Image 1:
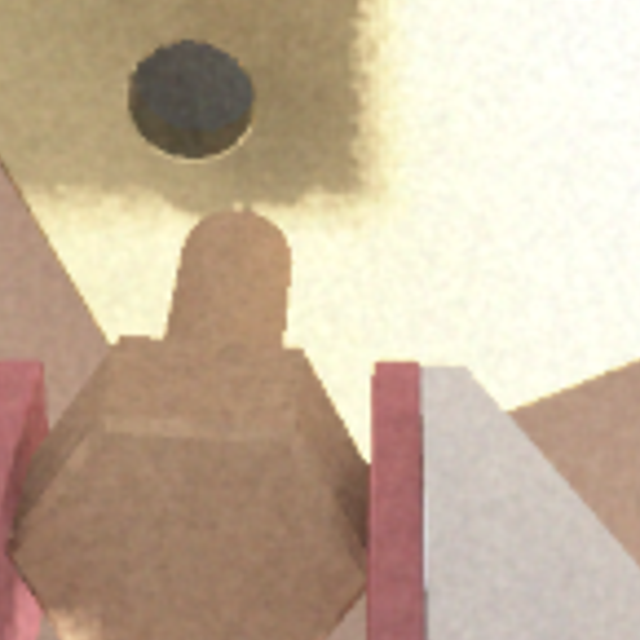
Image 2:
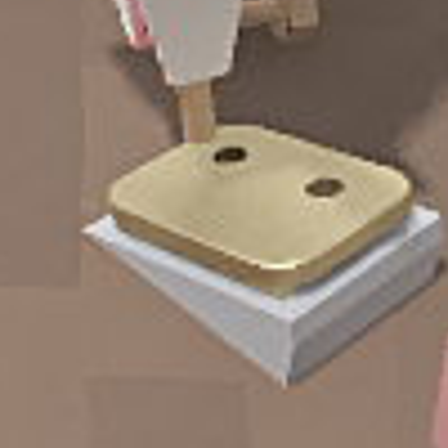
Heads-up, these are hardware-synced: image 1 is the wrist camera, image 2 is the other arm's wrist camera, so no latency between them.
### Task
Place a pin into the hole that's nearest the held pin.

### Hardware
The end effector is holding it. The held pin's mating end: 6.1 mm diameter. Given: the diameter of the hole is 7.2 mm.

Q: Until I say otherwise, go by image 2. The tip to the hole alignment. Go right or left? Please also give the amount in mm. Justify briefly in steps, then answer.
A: Tip at x=200, y=138, hole at x=230, y=154
Gap along the axis ≈ 6.6 mm
Pushed straight in, it lands at x=204, y=169
Its miss has a component of 26.7 px left
Scale that way ≈ 5.16 px/mm
Offset = 26.7 / 5.16 = 5.2 mm
So: 5.2 mm right
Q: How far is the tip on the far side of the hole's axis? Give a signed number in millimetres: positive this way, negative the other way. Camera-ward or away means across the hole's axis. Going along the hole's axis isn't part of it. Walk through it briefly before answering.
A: Image 2: tip at x=200, y=138, hole at x=230, y=154
Image 1: tip at x=237, y=255, hole at x=190, y=102
Let g be the gap along the axis, d the offset away from image 2's camera, and s the offset to the right in image 2
s ≈ -5.2 mm
In image 2 it looks 3.8 mm out along the axis: 0.89 g + 0.45 d + 0.01 s = 3.8
In image 1 it looks 4.5 mm across the axis (right is positive): -1.0 d + 0.04 s = 4.5
Solving: g = 6.7 mm, d = -4.7 mm
So: -4.7
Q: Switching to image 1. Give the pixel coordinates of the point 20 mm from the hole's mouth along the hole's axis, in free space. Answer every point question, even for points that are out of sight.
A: x=150, y=265
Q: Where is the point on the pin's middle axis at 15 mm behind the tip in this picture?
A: x=216, y=396
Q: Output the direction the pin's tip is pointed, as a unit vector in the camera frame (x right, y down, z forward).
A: [0.00, -0.39, 0.92]
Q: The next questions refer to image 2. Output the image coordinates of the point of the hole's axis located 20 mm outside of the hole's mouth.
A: x=217, y=60
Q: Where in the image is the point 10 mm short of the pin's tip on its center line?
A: x=194, y=90
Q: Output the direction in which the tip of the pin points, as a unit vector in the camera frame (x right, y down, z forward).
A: [0.17, 0.88, 0.45]
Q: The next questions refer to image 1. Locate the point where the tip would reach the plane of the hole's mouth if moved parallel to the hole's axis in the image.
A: x=246, y=203
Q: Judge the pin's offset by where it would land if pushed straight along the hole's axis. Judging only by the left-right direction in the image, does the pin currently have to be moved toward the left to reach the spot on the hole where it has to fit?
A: Yes
